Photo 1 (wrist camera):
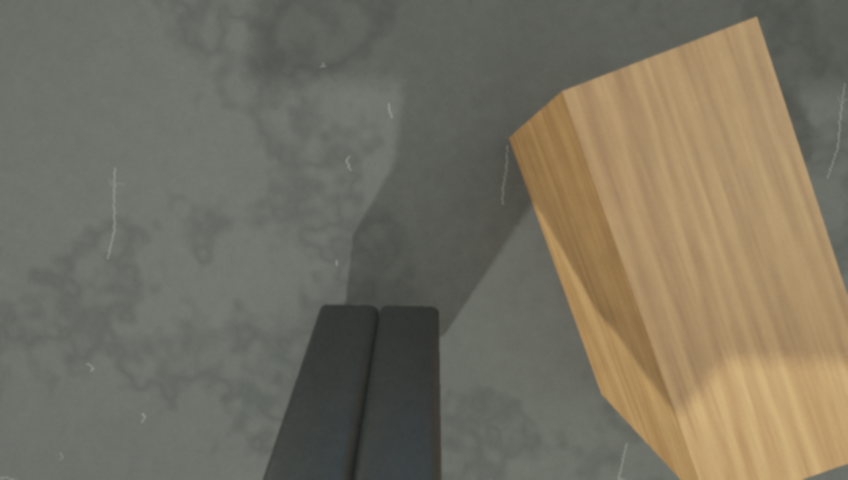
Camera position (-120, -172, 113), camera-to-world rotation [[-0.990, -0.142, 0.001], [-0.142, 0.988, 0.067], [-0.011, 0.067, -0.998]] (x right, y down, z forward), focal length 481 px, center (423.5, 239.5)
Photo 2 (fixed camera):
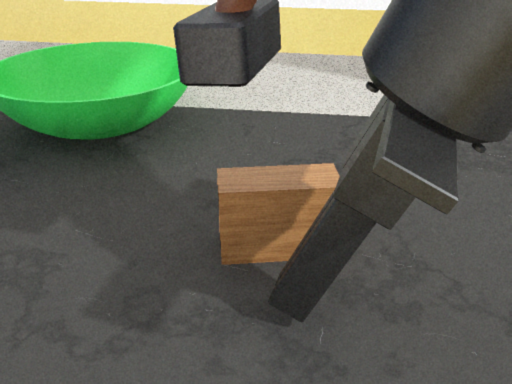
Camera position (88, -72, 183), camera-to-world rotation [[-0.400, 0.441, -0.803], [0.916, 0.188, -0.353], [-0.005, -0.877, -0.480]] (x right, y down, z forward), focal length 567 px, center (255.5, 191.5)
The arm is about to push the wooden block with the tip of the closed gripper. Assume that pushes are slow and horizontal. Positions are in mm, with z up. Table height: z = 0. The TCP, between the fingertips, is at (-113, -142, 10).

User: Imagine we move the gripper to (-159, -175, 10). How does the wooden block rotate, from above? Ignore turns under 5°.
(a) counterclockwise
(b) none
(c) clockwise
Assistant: c

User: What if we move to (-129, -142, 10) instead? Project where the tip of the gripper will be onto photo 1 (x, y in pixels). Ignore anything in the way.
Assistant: (450, 348)
